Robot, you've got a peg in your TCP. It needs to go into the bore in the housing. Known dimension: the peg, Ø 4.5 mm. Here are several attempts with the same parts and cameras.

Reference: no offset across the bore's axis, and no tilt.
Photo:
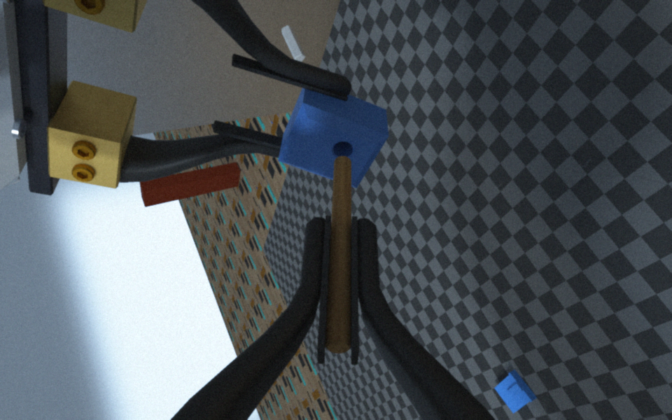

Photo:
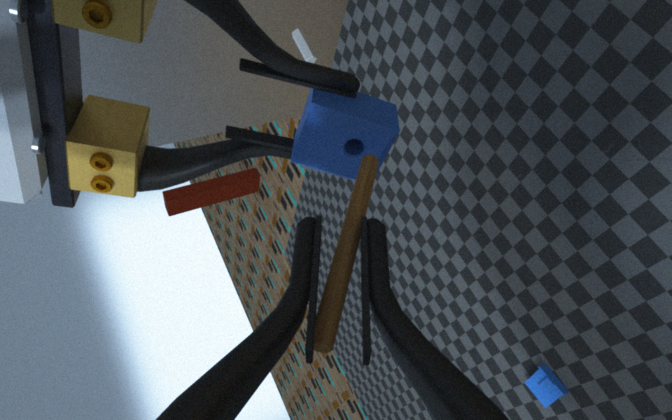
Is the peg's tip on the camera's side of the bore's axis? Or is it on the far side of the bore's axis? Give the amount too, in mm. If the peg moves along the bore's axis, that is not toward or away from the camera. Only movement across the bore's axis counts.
0.0 mm

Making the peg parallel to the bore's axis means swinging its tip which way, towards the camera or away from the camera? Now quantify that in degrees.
2 degrees away

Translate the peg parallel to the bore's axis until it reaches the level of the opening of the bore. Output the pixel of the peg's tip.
(369, 147)

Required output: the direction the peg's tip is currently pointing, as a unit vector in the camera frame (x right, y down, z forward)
[0.22, -0.70, 0.67]

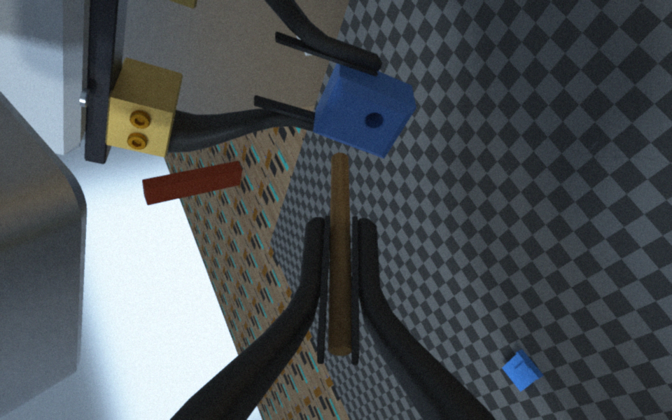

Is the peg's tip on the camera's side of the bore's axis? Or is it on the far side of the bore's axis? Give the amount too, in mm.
1.9 mm to the camera's side

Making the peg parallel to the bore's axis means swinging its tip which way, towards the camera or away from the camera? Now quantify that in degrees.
3 degrees away

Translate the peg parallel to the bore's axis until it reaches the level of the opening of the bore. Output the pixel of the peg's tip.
(341, 116)

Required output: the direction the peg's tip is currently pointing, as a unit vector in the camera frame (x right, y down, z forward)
[0.00, -0.72, 0.69]

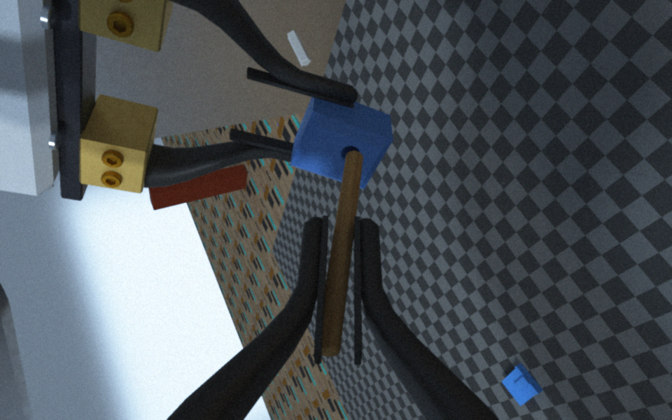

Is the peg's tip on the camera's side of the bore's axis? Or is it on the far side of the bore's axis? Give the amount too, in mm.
7.8 mm to the camera's side

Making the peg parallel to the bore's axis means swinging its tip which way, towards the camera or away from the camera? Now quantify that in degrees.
4 degrees away

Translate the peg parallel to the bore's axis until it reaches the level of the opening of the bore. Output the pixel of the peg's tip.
(354, 131)

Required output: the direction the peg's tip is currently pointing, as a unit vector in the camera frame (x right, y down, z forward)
[0.12, -0.74, 0.66]

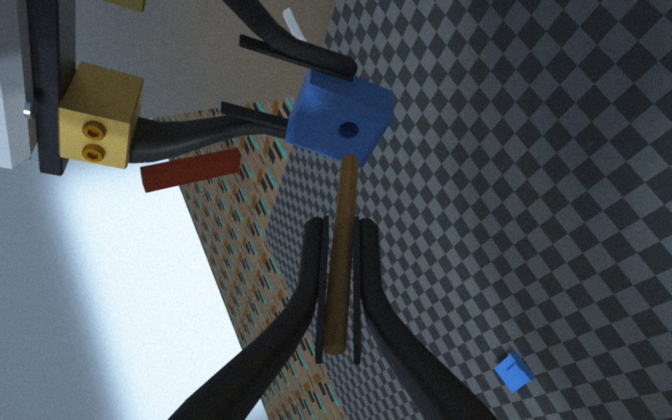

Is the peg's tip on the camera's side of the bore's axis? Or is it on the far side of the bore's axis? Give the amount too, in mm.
1.9 mm to the far side

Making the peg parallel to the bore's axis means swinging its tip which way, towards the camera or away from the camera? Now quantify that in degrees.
0 degrees

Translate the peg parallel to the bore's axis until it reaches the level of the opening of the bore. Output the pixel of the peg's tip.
(350, 136)

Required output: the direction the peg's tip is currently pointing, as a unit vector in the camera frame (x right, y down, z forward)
[0.08, -0.71, 0.70]

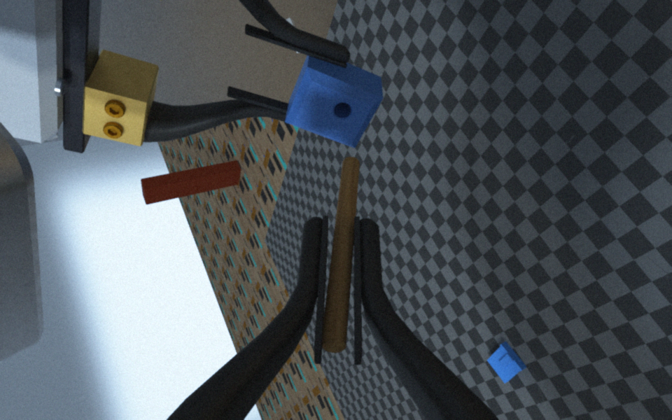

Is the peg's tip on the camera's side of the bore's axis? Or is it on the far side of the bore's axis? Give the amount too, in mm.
0.2 mm to the camera's side

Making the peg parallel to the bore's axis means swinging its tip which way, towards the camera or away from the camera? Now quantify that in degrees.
0 degrees

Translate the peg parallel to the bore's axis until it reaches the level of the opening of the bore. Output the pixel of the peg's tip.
(351, 110)

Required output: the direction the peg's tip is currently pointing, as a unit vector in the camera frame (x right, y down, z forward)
[0.08, -0.69, 0.72]

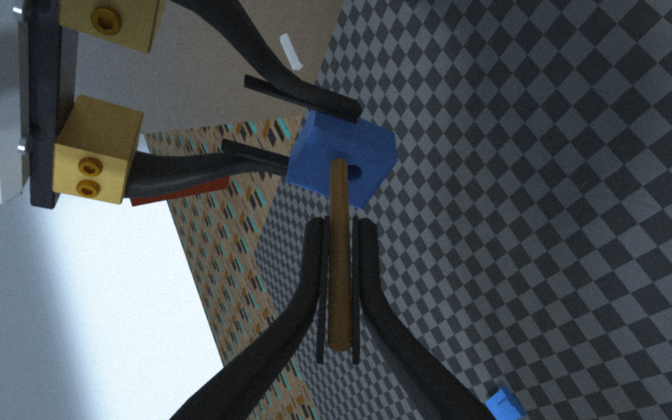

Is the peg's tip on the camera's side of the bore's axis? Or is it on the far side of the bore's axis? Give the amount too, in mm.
3.8 mm to the camera's side

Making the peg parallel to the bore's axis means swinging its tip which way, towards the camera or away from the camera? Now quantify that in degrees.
1 degree towards

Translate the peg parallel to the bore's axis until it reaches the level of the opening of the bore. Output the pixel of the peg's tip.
(338, 162)

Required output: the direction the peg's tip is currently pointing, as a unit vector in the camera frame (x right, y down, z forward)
[0.00, -0.67, 0.74]

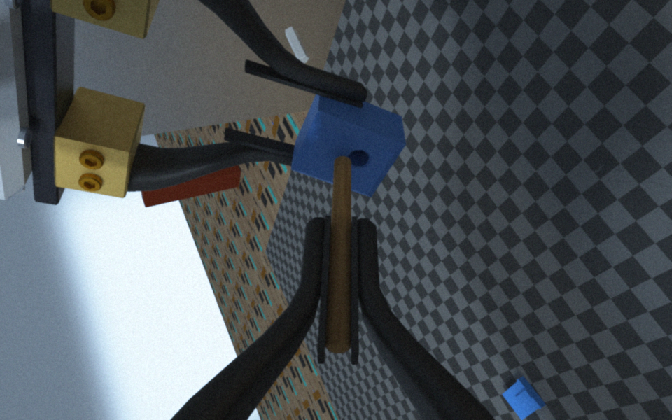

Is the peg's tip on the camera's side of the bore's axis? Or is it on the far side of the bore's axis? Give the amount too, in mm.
0.5 mm to the far side

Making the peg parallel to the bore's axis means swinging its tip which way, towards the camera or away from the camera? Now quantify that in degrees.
0 degrees

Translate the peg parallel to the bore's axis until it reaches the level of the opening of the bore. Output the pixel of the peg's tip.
(342, 160)

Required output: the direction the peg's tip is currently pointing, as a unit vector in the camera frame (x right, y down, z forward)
[0.02, -0.69, 0.72]
